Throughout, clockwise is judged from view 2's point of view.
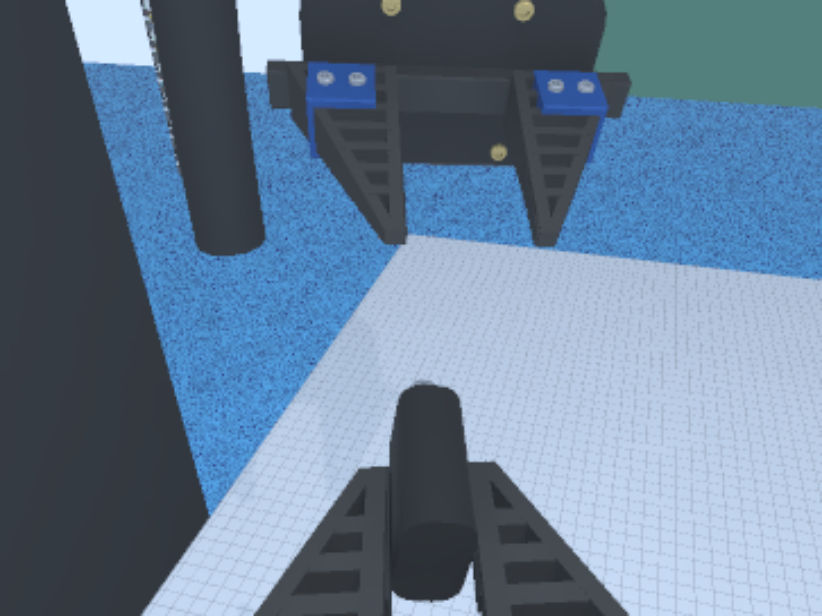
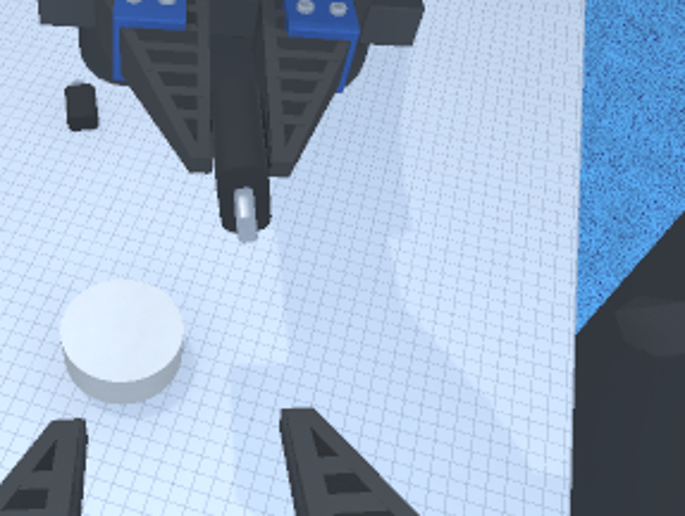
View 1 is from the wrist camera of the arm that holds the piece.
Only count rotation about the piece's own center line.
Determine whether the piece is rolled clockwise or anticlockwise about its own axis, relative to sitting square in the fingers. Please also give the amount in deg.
Anticlockwise, 11.6 degrees
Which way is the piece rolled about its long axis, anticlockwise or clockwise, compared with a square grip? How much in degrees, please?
Anticlockwise, 11.6 degrees
